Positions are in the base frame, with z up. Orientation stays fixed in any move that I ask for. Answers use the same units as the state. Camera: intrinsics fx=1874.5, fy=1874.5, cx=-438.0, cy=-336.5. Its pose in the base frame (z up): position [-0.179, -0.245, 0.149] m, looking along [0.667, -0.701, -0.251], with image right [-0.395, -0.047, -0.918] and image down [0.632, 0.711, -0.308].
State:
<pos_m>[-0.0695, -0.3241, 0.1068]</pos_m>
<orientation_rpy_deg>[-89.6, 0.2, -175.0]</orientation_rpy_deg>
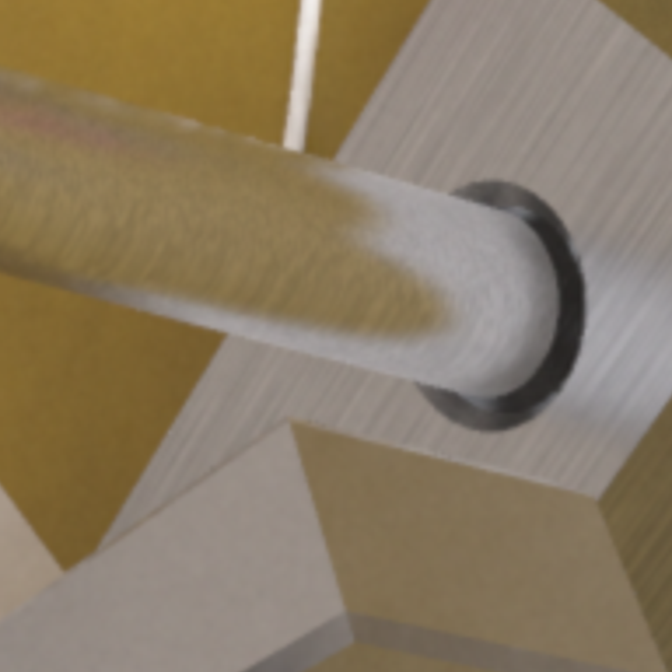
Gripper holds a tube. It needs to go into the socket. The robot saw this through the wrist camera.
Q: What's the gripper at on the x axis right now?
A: -0.0695 m
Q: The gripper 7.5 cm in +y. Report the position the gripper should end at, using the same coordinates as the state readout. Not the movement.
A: [-0.0695, -0.2491, 0.1068]
